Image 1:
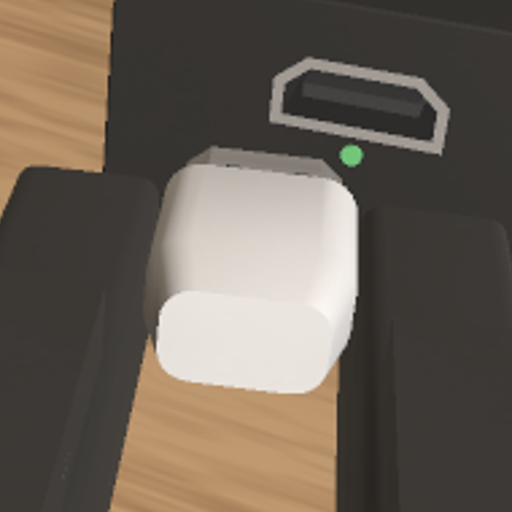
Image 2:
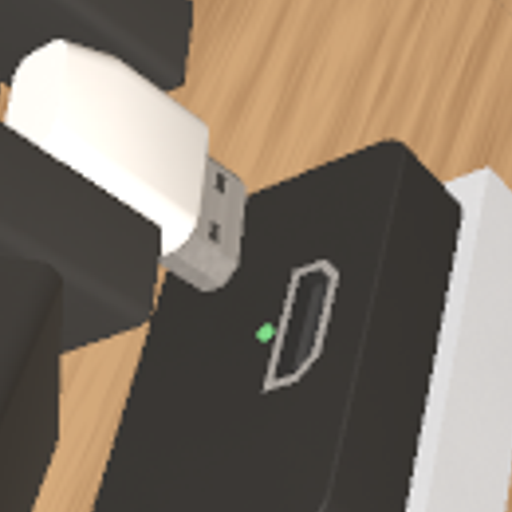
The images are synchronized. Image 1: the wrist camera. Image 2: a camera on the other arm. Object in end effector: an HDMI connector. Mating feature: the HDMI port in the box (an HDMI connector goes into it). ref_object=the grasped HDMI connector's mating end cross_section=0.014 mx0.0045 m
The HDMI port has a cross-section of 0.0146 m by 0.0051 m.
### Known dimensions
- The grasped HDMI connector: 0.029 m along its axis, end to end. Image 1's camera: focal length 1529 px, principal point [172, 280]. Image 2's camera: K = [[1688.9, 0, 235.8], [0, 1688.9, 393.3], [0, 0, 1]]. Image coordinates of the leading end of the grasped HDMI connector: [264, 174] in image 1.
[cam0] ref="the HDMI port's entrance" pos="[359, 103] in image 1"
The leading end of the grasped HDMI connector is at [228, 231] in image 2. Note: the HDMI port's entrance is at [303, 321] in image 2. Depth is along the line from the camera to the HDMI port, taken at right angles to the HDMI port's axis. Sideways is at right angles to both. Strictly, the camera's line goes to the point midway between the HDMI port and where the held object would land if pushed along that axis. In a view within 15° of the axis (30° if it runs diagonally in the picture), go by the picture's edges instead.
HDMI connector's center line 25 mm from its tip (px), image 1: [246, 318]
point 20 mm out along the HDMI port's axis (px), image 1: [316, 194]
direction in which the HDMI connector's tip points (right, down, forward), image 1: [0.11, -0.50, 0.86]
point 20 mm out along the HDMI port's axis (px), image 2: [182, 210]
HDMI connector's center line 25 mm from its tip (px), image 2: [60, 117]
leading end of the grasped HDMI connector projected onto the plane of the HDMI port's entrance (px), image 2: [287, 286]
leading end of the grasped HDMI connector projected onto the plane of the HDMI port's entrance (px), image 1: [288, 130]
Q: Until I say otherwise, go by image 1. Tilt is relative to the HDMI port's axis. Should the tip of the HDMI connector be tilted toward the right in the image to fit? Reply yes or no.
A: yes
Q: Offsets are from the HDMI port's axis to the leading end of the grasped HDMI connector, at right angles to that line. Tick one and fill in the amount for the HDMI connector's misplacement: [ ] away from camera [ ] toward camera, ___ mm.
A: Away from camera, 5.8 mm
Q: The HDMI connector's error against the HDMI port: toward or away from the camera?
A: Away
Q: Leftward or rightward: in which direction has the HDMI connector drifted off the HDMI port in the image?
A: Leftward
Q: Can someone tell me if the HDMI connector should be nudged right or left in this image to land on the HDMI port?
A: It should be nudged right.
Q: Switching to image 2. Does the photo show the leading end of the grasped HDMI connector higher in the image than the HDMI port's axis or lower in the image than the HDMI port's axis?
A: higher
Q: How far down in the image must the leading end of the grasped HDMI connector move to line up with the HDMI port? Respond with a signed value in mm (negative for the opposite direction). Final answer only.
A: 1.6
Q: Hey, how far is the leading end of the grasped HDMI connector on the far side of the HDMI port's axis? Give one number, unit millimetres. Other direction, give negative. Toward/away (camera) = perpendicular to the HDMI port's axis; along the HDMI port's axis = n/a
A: 7.4
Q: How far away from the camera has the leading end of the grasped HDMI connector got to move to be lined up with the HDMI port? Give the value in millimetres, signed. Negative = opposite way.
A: -7.4
